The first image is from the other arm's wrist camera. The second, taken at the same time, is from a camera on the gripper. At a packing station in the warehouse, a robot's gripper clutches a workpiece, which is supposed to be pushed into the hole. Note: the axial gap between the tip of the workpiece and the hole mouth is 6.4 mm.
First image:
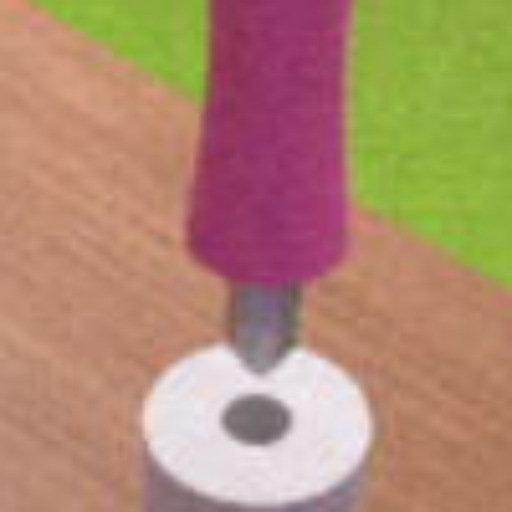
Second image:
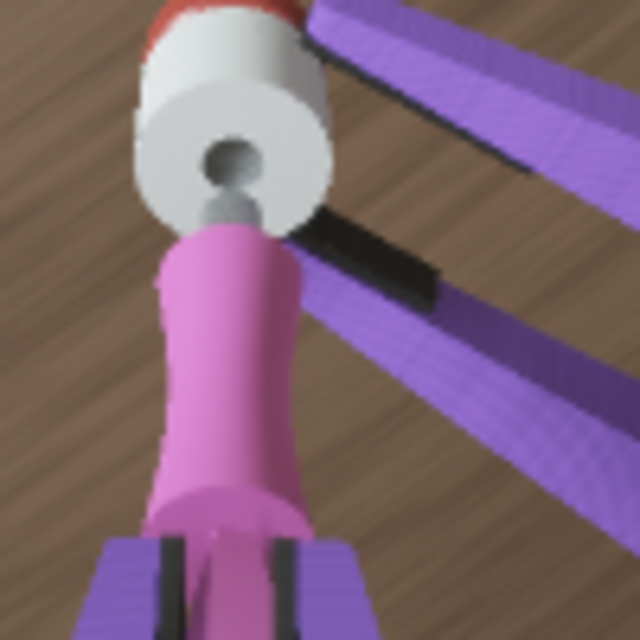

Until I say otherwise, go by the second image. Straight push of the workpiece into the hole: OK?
Yes. It's lined up and straight, so push it straight in.
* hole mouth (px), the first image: [257, 419]
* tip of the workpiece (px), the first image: [260, 366]
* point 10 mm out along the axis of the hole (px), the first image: [261, 334]
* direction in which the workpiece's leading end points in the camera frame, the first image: [-0.04, 0.88, 0.47]
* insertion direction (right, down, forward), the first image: [-0.04, 0.88, 0.47]
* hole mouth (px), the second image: [232, 164]
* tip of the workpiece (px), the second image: [232, 199]
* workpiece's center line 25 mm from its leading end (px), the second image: [230, 357]
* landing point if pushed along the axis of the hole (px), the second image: [232, 164]
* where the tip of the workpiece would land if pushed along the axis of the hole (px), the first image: [257, 419]
